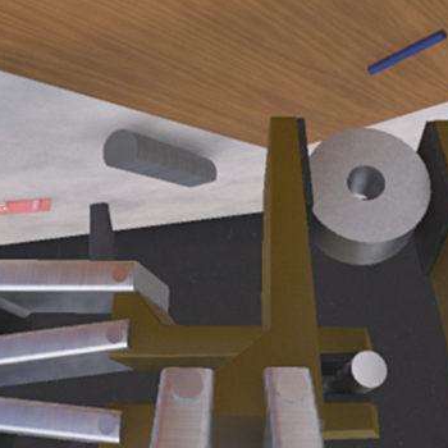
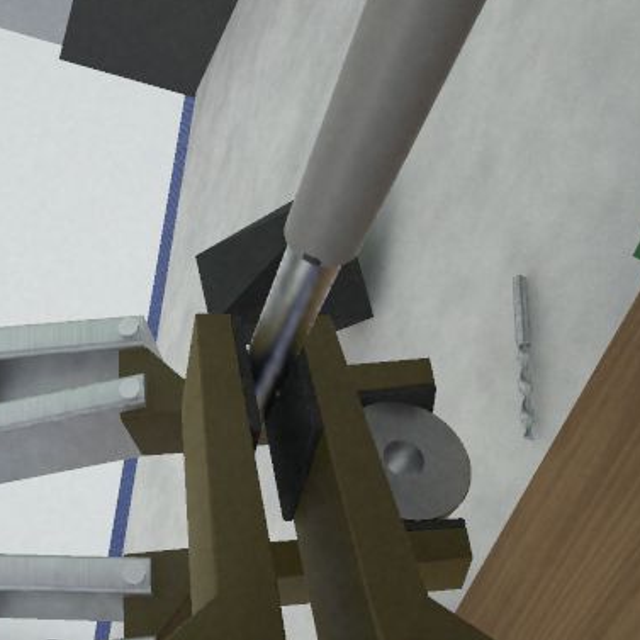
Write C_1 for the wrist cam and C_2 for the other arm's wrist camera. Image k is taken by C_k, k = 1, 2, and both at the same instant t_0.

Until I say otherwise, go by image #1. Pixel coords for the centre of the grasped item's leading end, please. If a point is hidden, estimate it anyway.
(356, 209)

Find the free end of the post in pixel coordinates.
(369, 368)

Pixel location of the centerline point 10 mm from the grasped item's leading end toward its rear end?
(362, 192)

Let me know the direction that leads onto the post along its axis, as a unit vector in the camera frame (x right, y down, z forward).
[0.00, 0.46, 0.89]

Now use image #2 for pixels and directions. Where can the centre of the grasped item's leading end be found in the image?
(404, 458)

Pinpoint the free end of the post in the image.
(232, 444)

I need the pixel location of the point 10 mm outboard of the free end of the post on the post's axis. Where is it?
(224, 463)

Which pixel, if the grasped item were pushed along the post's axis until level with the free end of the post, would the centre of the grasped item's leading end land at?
(411, 450)

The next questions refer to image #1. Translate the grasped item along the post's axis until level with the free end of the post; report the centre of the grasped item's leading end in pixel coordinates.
(353, 216)

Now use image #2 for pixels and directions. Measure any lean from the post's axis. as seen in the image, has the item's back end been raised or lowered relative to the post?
it's been lowered.

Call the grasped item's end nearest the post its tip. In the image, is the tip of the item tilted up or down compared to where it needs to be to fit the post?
up

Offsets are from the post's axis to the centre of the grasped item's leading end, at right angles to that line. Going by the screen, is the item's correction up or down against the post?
The correction is up on the screen.

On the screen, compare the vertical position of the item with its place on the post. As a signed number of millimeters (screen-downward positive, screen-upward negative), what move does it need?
-1.0 mm

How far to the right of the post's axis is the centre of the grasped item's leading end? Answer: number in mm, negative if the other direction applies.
+33.2

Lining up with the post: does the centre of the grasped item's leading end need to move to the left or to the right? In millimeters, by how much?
Left, 33.2 mm
